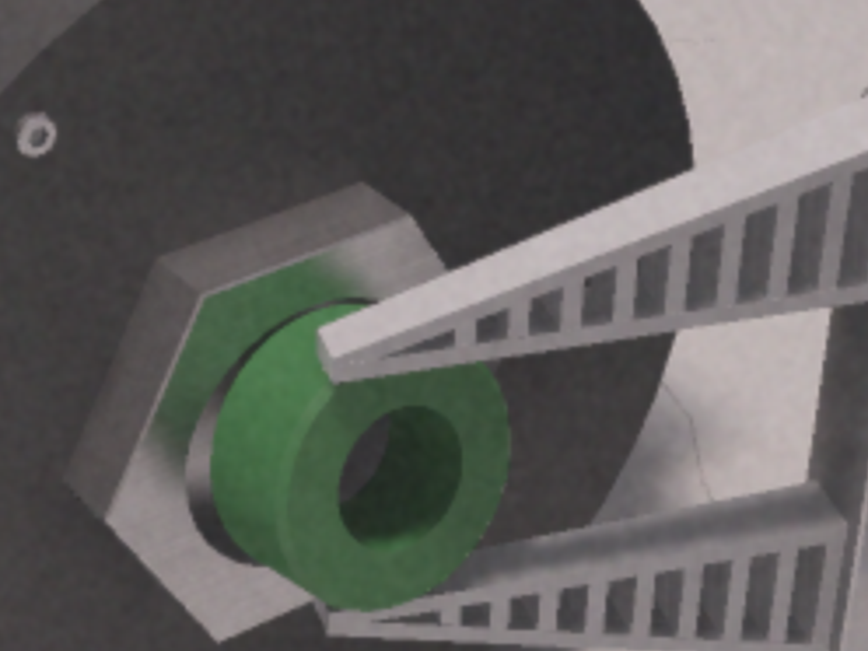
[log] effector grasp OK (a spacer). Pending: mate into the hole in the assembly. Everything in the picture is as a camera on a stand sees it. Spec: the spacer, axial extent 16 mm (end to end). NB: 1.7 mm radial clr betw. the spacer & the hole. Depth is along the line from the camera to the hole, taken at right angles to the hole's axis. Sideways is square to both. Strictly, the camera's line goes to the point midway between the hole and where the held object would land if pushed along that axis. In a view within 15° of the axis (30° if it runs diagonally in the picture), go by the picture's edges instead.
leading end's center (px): [329, 439]
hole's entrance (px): [313, 434]
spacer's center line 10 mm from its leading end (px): [372, 463]
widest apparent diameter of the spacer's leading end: 280 px
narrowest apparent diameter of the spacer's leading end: 214 px
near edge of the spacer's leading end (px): [241, 371]
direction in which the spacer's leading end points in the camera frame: [-0.55, -0.31, 0.77]
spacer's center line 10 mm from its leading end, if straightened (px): [372, 475]
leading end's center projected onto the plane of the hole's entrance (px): [314, 427]
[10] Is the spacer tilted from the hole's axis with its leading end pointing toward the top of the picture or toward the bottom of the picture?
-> down
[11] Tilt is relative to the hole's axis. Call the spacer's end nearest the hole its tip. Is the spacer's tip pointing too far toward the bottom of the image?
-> Yes
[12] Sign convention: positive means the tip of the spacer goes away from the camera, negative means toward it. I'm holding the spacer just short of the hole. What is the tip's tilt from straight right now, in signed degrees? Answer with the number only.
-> 8
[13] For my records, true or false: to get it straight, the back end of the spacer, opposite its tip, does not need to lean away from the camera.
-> False
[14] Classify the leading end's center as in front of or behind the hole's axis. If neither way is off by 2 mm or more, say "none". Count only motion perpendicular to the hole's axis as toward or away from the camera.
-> none
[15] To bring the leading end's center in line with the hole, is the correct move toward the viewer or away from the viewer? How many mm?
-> 1 mm away
